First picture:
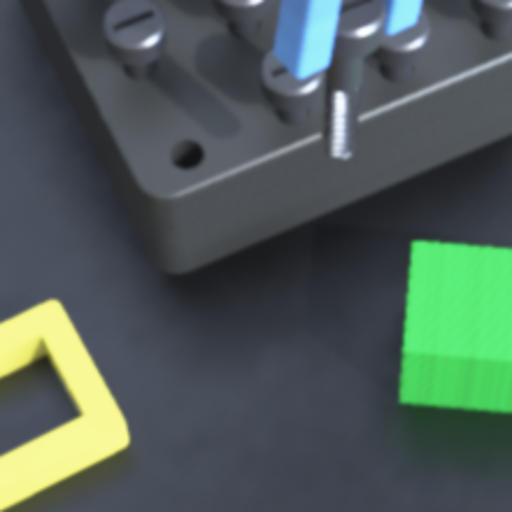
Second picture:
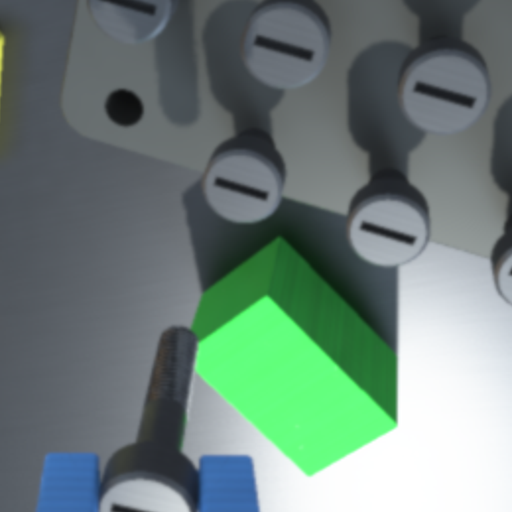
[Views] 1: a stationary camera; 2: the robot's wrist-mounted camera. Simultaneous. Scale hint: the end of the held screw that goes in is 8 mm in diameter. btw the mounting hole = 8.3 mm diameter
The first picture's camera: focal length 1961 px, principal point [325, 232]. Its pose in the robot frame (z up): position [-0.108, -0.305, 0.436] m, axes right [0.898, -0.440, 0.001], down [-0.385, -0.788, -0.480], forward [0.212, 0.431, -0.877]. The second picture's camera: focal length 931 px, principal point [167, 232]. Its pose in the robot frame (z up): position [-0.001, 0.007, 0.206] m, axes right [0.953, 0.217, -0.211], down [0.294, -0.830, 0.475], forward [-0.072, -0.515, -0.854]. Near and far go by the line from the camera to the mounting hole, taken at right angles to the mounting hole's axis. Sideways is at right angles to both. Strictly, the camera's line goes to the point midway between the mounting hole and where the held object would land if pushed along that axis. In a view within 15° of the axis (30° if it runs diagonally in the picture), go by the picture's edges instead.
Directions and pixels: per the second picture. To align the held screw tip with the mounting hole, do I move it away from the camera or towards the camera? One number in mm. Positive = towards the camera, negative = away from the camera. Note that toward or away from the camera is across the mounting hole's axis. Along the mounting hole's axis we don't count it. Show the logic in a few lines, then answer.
The second picture: tip at [179, 341], mounting hole at [124, 107]
The first picture: tip at [338, 145], mounting hole at [187, 154]
Let g be the gap along the axis, d the offset away from the second picture's camera, and s the offset to the right in the second picture
s ≈ 30.4 mm
In the second picture it looks 30.6 mm out along the axis: 0.44 g + 0.88 d - 0.16 s = 30.6
In the first picture it looks -1.8 mm out along the axis: 0.52 g - 0.85 d + 0.12 s = -1.8
Solving: g = 30.5 mm, d = 25.1 mm
=> +25.1

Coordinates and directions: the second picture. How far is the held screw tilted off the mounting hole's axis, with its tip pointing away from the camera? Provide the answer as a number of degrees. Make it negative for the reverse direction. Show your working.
Tip at [179, 341]
30 mm back along its center line: [159, 440]
If it were straight, that would be at [143, 445]
The difference has a component of 11.0 px towards the camera
At about 4.52 px/mm, that's 11.0 / 4.52 = 2.4 mm
Its rear end leans asin(2.4 / 30) = 5° that way, so its tip points away from the camera
=> +5

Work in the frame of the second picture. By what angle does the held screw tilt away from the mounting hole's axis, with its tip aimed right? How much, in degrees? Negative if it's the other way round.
-4
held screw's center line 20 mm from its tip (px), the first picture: [342, 89]
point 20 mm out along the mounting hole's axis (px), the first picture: [181, 110]
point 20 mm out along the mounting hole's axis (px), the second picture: [97, 146]
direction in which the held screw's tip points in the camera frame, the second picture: [0.12, -0.44, 0.89]
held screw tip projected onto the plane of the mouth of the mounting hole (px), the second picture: [206, 262]
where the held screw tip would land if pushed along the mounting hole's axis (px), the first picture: [337, 212]

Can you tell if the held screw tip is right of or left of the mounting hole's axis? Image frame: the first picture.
right
